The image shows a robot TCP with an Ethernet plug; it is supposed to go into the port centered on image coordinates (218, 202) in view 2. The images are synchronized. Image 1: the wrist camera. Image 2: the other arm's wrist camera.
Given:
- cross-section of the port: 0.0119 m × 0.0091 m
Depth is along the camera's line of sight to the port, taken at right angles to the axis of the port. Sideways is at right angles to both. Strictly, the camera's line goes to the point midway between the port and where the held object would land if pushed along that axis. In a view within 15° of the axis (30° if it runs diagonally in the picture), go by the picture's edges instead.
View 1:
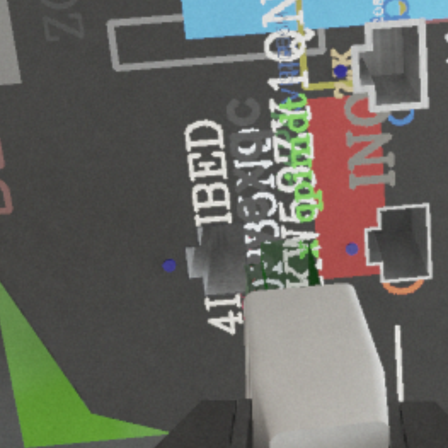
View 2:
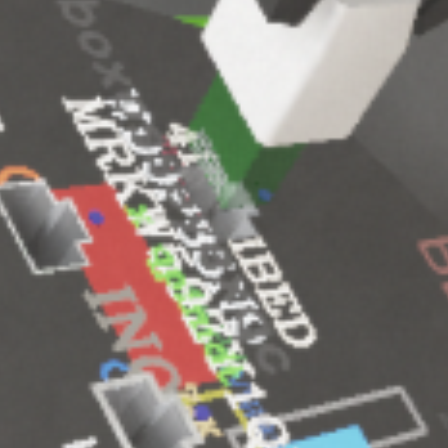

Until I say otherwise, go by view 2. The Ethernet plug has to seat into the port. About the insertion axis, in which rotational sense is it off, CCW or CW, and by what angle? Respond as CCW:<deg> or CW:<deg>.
CW:4
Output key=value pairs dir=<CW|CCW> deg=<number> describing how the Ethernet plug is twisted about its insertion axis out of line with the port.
dir=CW deg=4
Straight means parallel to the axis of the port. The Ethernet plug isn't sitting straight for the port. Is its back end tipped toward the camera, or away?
Toward
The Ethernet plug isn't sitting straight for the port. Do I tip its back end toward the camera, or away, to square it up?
Away
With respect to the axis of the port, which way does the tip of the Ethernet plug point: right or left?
Right
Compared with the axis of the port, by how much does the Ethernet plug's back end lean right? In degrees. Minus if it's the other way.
-4
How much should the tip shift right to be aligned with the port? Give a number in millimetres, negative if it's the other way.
1.6
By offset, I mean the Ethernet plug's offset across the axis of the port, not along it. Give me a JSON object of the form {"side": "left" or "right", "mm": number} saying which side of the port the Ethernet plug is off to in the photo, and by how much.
{"side": "left", "mm": 1.6}
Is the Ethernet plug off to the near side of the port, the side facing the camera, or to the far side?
near
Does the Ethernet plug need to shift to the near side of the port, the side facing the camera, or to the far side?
far
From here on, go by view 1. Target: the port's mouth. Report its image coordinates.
x=223, y=259
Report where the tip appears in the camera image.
x=284, y=276
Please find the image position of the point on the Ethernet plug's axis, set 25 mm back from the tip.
x=312, y=407
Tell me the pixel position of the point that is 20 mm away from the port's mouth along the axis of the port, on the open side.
x=213, y=339
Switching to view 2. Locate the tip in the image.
x=225, y=171
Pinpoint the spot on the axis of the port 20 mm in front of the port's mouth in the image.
x=292, y=102
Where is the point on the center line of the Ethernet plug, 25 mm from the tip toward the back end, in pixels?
x=310, y=25
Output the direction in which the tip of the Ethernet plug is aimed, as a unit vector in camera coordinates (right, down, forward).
[-0.39, 0.47, 0.79]
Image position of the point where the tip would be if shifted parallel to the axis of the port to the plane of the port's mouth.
x=176, y=237
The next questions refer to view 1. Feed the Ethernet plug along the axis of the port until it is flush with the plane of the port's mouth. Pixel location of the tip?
x=283, y=228
